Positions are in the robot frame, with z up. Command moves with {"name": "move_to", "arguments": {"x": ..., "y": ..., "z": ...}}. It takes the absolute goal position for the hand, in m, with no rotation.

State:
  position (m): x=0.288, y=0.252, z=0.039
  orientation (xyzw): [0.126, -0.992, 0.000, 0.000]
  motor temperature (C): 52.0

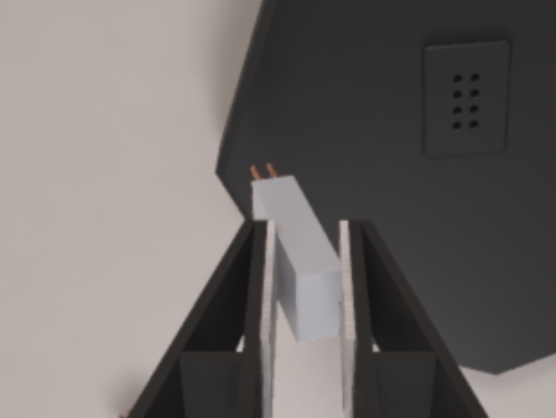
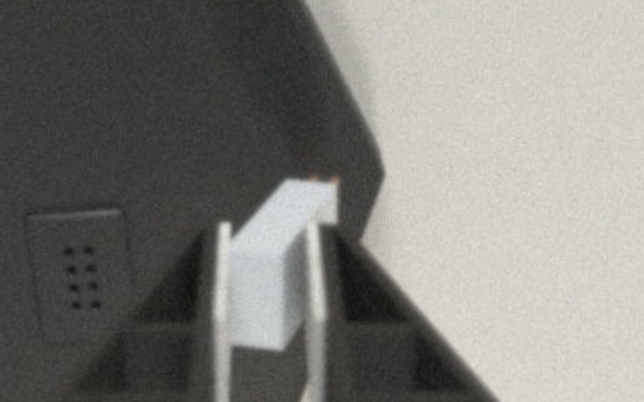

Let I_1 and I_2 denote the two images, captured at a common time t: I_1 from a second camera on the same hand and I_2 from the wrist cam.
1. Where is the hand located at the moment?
x=0.288, y=0.252, z=0.039
